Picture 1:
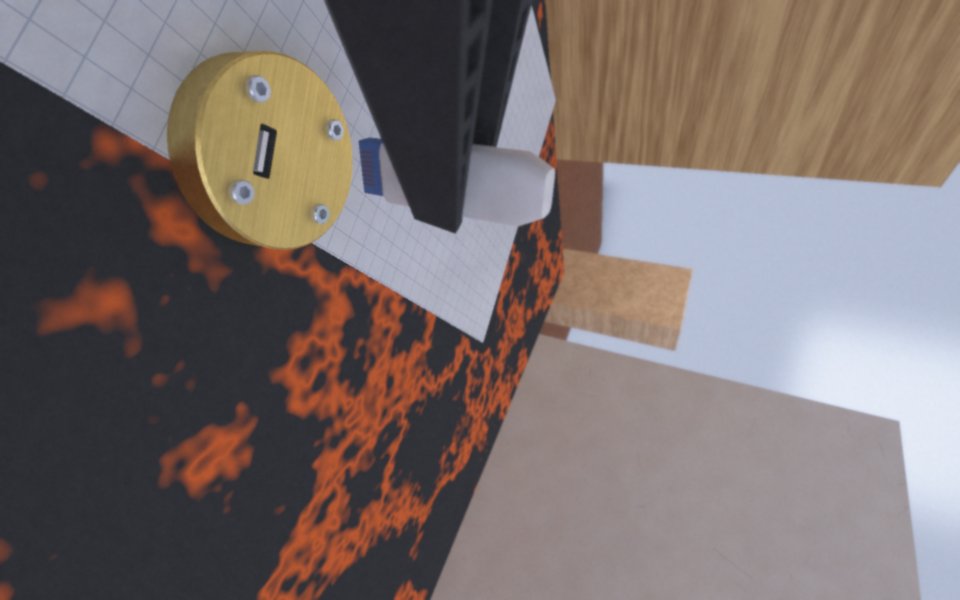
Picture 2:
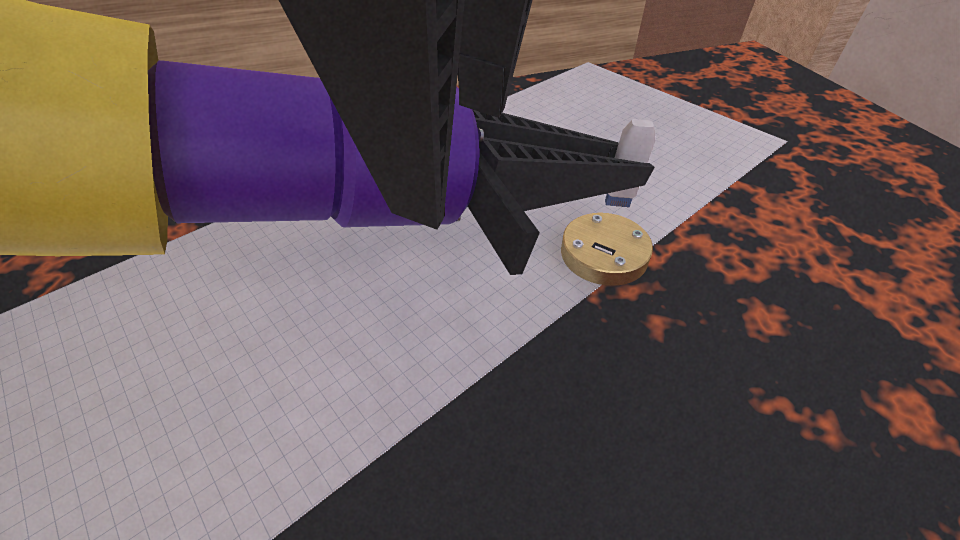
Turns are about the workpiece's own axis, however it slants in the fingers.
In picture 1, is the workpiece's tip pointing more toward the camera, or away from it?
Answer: away
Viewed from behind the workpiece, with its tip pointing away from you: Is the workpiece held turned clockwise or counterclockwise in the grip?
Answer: clockwise
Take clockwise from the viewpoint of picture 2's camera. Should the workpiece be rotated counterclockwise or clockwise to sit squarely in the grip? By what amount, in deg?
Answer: counterclockwise, 27°
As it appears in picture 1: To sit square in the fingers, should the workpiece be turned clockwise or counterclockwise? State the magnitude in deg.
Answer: counterclockwise, 27°
